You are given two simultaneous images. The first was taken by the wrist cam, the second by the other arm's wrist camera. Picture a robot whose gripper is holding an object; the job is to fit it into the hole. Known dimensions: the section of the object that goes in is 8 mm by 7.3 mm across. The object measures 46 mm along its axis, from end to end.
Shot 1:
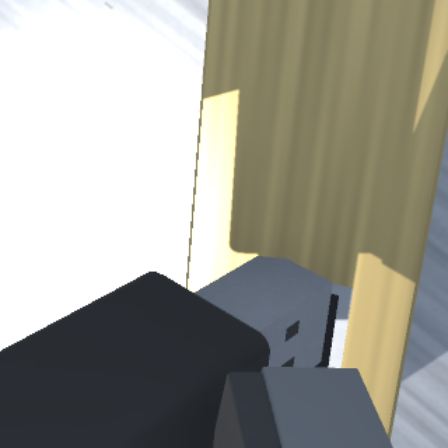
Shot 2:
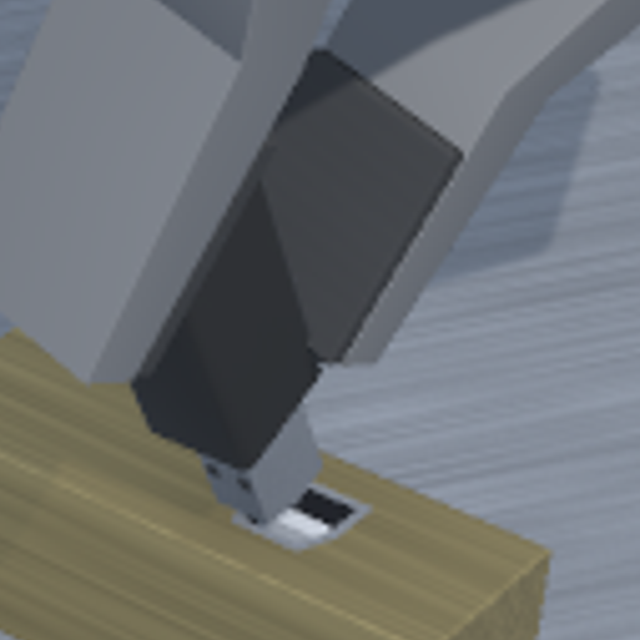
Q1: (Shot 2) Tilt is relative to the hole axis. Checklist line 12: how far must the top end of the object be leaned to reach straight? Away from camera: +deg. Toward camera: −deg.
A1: 21°
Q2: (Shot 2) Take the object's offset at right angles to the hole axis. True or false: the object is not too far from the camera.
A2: False
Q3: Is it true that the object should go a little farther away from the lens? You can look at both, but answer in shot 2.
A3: No
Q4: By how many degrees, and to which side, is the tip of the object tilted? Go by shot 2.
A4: 14° to the right
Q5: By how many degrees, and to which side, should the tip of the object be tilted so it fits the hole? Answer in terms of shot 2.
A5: 14° to the left
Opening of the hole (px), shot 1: (289, 322)
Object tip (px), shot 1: (290, 300)
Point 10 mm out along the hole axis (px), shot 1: (271, 394)
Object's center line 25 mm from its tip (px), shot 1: (86, 435)
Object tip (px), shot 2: (265, 483)
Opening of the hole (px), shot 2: (295, 512)
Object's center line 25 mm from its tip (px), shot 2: (200, 307)
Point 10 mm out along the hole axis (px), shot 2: (303, 416)
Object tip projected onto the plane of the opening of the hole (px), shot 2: (264, 498)
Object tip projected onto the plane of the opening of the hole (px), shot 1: (293, 290)
